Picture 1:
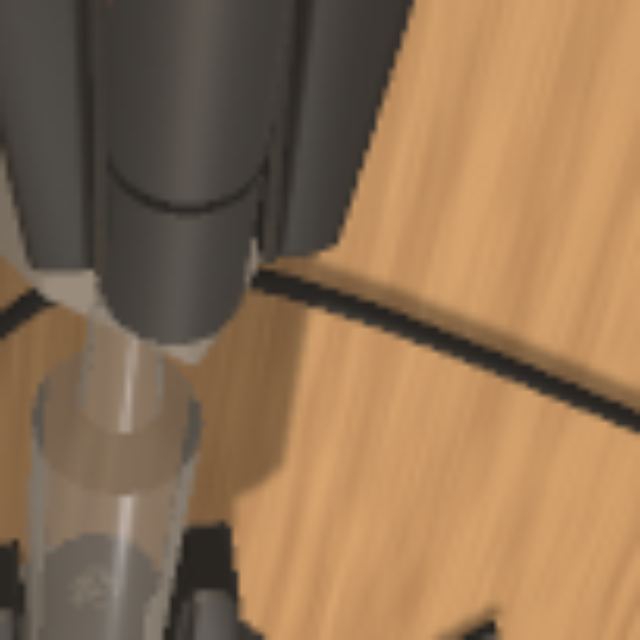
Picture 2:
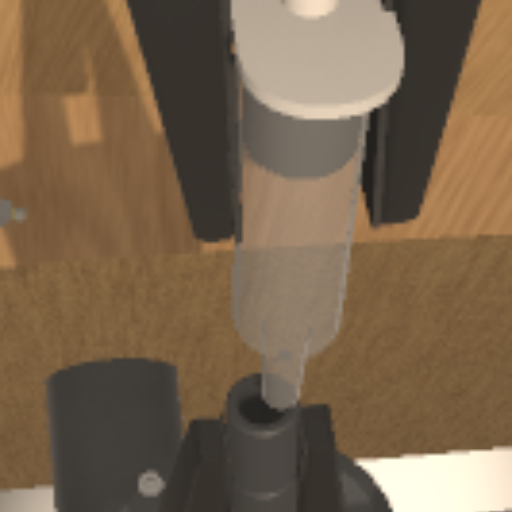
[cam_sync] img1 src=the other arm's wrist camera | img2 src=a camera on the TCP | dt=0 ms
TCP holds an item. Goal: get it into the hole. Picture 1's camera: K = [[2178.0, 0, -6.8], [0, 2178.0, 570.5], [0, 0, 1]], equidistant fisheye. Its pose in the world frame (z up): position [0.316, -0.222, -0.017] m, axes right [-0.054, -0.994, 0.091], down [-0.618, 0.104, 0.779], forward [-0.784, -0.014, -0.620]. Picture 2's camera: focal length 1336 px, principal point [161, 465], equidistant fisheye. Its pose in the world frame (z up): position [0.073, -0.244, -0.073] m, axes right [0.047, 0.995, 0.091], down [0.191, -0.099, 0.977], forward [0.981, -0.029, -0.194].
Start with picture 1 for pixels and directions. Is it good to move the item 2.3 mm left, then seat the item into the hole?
No. That move goes the wrong way. Tilt the item's rear end 3° to the far side, pivoting on its tip. Move the item 2.3 mm right. Then guide it straight in.
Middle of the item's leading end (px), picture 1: [132, 284]
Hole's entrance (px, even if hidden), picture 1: [171, 283]
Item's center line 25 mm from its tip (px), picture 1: [111, 469]
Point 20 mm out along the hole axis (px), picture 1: [156, 426]
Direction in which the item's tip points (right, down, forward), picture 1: [0.00, -0.40, -0.92]
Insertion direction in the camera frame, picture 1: [-0.02, -0.36, -0.93]
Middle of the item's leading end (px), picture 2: [280, 392]
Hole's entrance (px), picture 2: [262, 402]
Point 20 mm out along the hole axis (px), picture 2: [261, 305]
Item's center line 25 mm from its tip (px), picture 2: [290, 273]
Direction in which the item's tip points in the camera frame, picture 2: [0.04, 0.44, 0.90]
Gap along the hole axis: 0.8 mm
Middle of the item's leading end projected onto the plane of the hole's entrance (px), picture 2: [280, 396]
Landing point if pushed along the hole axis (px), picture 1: [132, 278]
